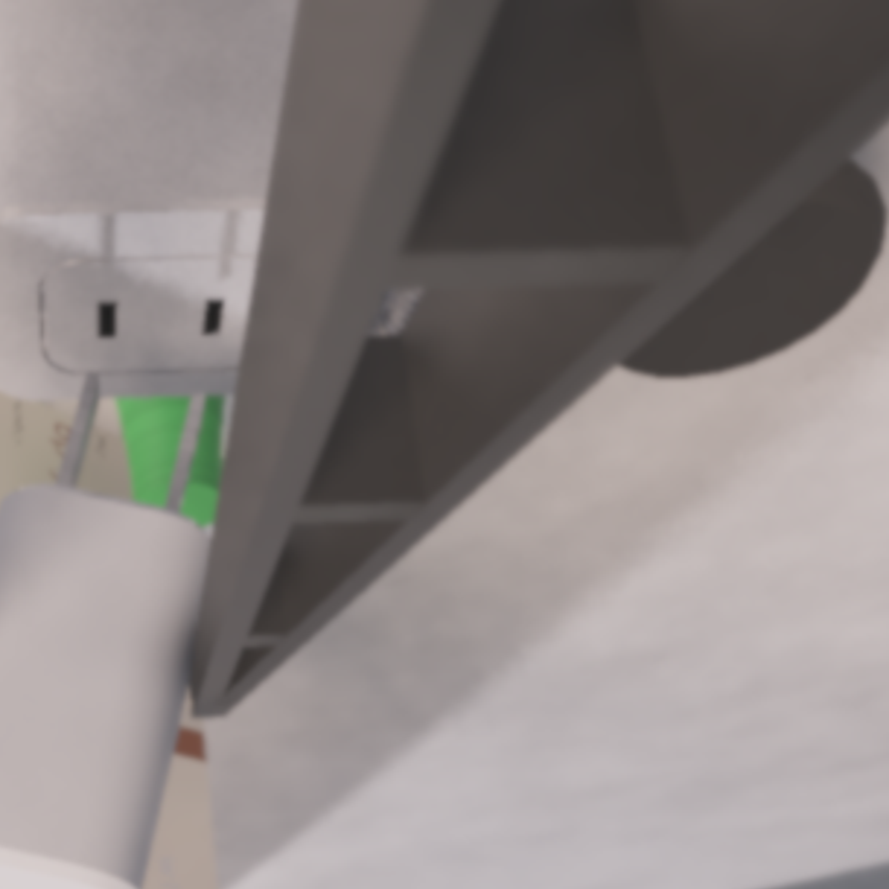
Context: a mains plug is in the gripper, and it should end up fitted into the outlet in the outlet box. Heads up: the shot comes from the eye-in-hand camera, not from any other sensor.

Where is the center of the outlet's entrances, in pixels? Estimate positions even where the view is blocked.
[160, 318]
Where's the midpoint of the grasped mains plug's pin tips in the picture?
[145, 396]
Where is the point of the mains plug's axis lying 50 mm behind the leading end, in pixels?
[43, 787]
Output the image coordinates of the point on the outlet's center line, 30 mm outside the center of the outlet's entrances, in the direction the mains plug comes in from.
[175, 544]
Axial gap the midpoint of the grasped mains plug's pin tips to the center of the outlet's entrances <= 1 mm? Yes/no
no
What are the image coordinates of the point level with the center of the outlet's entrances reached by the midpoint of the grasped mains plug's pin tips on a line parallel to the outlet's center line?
[141, 333]
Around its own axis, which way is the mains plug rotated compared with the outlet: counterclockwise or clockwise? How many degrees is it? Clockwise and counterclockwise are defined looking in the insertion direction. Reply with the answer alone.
0 degrees
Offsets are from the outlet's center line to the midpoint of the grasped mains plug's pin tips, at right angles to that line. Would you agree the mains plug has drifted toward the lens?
No
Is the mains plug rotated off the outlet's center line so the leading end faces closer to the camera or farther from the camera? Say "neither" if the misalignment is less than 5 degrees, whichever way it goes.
neither
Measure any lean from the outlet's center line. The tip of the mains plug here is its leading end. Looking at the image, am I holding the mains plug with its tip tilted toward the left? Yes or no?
No
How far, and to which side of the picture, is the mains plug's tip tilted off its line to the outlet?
16° to the right
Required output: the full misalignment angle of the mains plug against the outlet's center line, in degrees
16 degrees
